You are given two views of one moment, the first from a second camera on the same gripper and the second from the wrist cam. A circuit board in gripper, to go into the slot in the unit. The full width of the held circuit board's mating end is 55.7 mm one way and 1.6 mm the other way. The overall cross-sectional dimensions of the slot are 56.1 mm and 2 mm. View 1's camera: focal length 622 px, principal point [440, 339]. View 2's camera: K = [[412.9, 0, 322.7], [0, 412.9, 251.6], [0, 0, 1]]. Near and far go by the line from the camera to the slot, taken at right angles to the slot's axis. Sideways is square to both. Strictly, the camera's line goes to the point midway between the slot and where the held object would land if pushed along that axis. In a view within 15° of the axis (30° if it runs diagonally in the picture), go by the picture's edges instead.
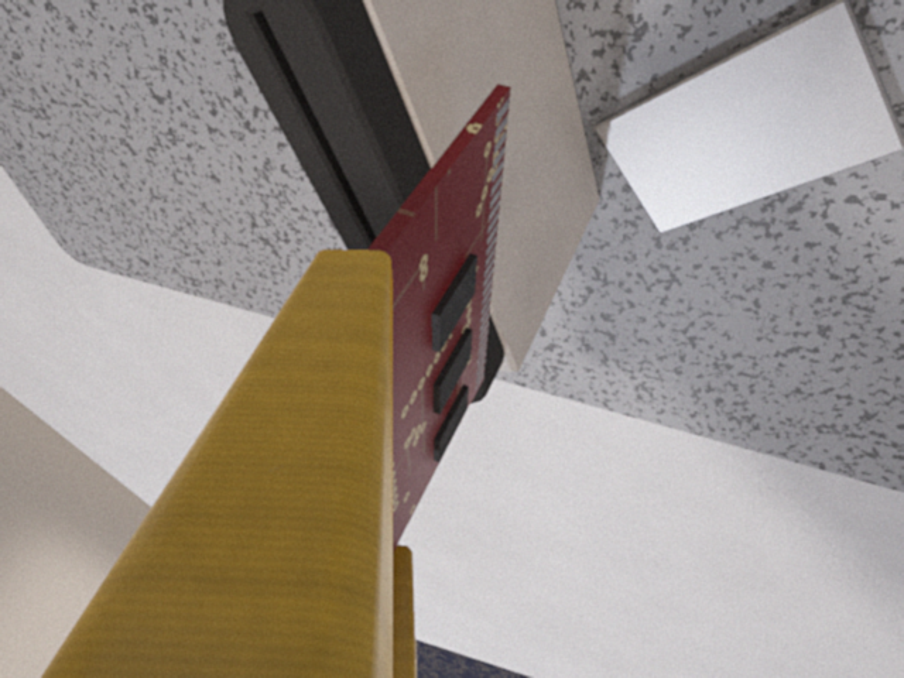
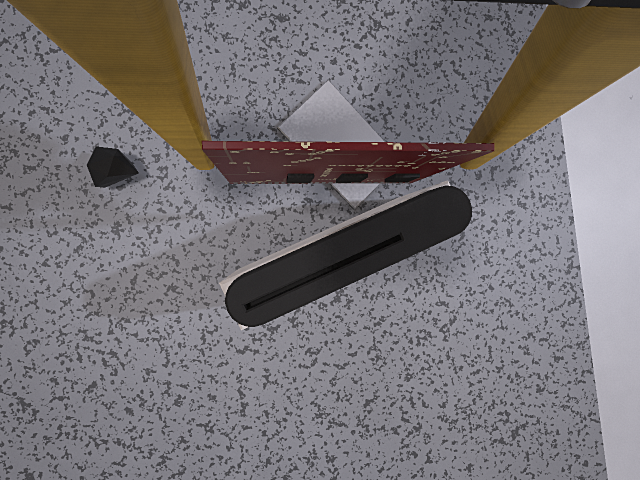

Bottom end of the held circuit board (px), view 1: [489, 265]
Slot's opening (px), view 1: [345, 189]
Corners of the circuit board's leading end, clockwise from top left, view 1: [497, 89], [511, 92], [484, 375], [475, 372]
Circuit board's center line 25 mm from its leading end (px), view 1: [411, 396]
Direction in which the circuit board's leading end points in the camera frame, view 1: [0.42, -0.71, 0.57]
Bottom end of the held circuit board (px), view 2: [323, 181]
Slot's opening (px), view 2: [324, 271]
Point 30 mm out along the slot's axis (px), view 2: [337, 281]
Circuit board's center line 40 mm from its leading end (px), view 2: [345, 155]
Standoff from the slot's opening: 7 mm
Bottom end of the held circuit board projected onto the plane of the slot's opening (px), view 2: [320, 184]
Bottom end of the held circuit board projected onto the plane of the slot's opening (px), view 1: [507, 235]
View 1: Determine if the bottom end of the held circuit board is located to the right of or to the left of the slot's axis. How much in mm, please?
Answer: Right, 25 mm
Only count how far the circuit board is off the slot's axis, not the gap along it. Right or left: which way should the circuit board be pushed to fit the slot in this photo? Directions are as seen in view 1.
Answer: It should be pushed to the left.
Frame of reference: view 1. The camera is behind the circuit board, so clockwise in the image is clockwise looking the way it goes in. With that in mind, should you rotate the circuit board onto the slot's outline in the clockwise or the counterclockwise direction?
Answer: Rotate it in the counterclockwise direction.
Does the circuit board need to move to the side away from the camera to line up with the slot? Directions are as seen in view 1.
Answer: Yes
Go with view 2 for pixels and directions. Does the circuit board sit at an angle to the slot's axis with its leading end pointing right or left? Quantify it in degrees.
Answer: Left, 1°
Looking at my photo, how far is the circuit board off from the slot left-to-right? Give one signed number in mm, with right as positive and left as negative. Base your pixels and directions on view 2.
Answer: -1 mm
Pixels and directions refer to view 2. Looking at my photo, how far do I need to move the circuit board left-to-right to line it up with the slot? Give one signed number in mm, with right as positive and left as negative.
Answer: +1 mm
